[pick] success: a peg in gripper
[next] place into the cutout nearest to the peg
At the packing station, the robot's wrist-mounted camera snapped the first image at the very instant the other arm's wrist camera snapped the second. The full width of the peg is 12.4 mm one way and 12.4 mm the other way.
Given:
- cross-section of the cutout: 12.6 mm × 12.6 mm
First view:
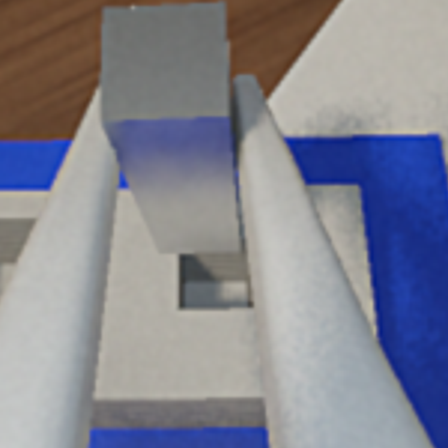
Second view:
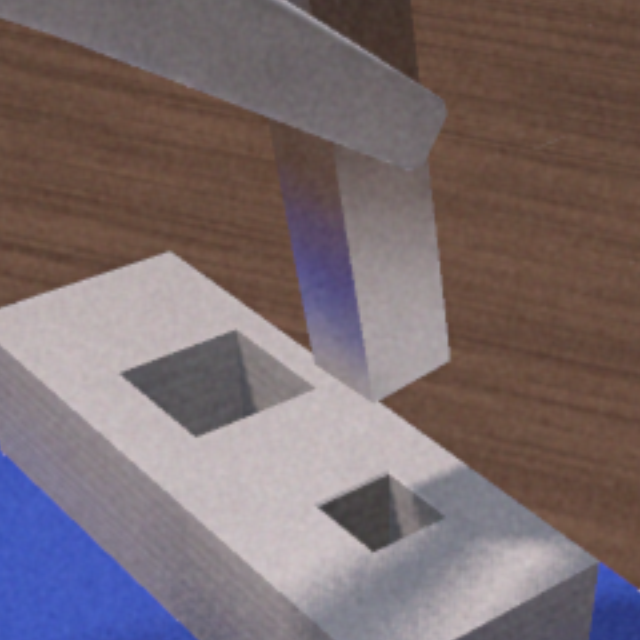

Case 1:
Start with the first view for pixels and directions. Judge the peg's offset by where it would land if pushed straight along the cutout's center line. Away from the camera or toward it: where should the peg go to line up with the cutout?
Toward it
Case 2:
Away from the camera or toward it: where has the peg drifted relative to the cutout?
Away from it
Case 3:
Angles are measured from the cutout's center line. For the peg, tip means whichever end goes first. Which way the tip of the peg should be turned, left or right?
It should be turned to the left.
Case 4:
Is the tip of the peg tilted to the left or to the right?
The tip is tilted to the right.
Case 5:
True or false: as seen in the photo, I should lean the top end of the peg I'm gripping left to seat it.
False
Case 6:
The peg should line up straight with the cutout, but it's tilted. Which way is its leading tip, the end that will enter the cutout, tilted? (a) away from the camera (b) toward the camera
a
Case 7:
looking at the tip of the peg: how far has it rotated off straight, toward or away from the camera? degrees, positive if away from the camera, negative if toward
+7.2°
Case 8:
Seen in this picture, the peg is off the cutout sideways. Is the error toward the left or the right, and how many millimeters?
Toward the left, 2 mm
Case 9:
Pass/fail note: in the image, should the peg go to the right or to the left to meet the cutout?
To the right
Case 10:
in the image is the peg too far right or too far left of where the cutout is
too far left
